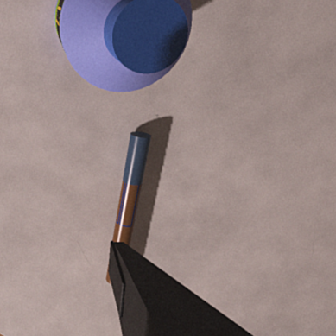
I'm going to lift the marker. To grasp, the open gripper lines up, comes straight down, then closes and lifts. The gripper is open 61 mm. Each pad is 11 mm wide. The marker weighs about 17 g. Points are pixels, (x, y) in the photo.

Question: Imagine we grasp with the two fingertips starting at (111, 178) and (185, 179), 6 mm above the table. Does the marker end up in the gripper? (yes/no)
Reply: yes
